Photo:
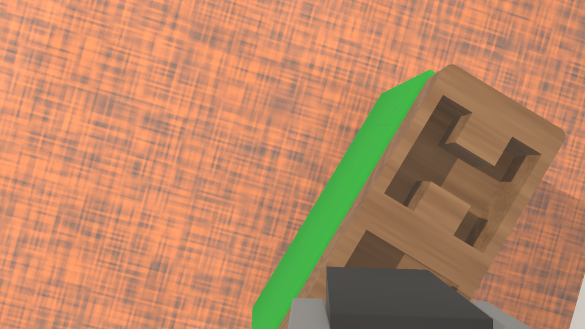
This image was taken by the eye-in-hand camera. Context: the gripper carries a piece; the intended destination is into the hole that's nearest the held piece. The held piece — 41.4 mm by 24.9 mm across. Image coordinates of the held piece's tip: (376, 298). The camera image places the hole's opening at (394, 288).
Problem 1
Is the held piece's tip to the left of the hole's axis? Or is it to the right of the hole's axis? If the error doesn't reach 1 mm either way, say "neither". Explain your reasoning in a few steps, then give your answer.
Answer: Tip at (376, 298), hole at (394, 288)
Gap along the axis ≈ 8.0 mm
Pushed straight in, it lands at (372, 293)
Its miss has a component of 22.5 px left
Scale that way ≈ 2.32 px/mm
Offset = 22.5 / 2.32 = 9.7 mm
=> left
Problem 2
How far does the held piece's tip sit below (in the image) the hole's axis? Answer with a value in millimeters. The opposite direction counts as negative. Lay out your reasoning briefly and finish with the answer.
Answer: Tip at (376, 298), hole at (394, 288)
Gap along the axis ≈ 8.0 mm
Pushed straight in, it lands at (372, 293)
Its miss has a component of 4.9 px toward the bottom of the picture
Scale that way ≈ 2.34 px/mm
Offset = 4.9 / 2.34 = 2.1 mm
=> 2.1
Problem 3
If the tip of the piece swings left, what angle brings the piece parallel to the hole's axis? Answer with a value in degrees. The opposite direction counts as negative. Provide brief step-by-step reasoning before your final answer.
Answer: Tip at (376, 298)
30 mm back along its center line: (388, 322)
If it were straight, that would be at (394, 325)
The difference has a component of 6.1 px left
At about 2.95 px/mm, that's 6.1 / 2.95 = 2.1 mm
Its tail end leans asin(2.1 / 30) = 4° that way, so its tip points right
=> 4
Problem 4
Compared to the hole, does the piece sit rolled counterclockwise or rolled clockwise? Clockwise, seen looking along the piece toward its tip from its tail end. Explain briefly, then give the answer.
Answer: Across its tip, its midline runs from (325, 296) to (427, 300)
Matched to the hole, that would run from (332, 271) to (420, 326)
So it's rolled about 30° counterclockwise
=> counterclockwise
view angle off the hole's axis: 20°
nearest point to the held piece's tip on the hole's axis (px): (399, 293)
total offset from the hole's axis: 9.9 mm
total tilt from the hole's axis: 5°
